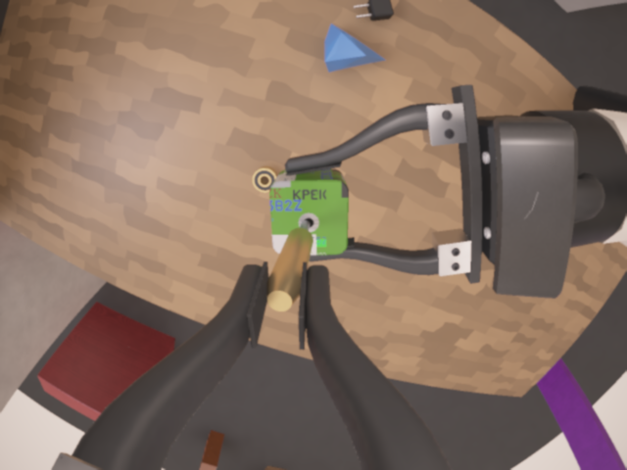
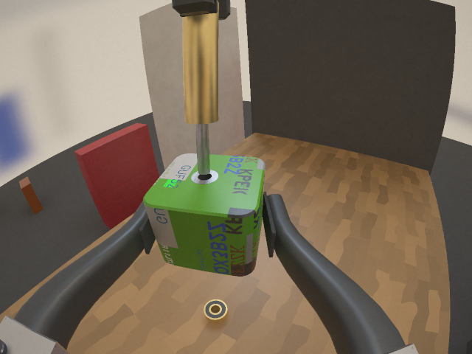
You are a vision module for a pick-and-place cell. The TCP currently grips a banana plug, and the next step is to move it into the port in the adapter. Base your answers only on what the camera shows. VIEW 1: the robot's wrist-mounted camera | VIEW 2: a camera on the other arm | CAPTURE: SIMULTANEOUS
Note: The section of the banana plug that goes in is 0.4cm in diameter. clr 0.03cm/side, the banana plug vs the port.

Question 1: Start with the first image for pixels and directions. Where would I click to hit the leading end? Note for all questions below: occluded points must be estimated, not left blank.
(305, 224)
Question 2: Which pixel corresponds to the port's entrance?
(308, 222)
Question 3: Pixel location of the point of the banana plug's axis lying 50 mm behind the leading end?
(285, 282)
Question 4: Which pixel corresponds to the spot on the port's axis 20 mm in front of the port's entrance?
(307, 241)
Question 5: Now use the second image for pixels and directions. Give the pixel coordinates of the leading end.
(204, 173)
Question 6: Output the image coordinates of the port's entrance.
(204, 176)
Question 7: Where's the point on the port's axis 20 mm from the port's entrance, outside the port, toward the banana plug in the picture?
(198, 117)
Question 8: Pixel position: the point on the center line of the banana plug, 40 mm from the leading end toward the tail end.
(200, 46)
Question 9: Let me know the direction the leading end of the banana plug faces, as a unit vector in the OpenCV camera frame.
[-0.01, 0.89, 0.46]
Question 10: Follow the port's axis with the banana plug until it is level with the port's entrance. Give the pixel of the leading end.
(204, 174)
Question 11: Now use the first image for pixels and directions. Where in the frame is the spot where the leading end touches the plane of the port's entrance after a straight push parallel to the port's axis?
(305, 224)
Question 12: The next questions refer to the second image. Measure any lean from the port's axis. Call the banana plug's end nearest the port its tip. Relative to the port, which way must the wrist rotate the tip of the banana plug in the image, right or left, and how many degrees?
Right, 3 degrees
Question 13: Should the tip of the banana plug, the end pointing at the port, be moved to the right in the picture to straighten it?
Yes
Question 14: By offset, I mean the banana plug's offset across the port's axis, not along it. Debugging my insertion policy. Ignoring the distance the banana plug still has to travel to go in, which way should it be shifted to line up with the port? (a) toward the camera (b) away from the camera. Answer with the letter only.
a
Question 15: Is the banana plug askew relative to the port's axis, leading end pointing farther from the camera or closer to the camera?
closer
